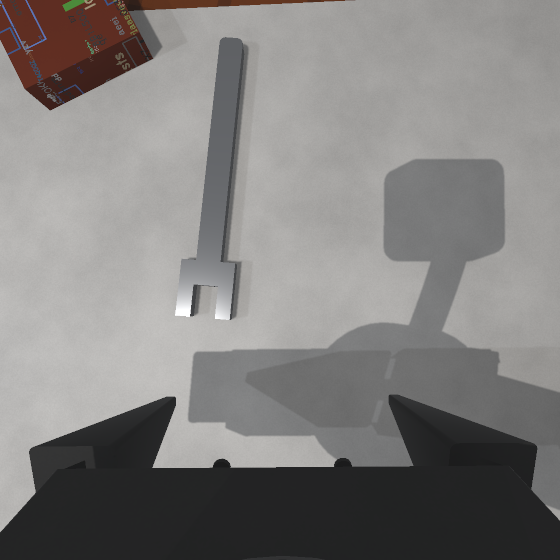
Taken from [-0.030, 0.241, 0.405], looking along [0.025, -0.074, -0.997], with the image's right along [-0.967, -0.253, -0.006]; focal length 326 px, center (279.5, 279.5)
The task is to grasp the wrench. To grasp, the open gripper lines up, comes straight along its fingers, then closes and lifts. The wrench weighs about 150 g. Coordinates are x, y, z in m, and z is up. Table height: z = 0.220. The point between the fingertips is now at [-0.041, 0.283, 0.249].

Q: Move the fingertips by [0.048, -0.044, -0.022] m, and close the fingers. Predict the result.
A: It's held firmly, and lifts cleanly.
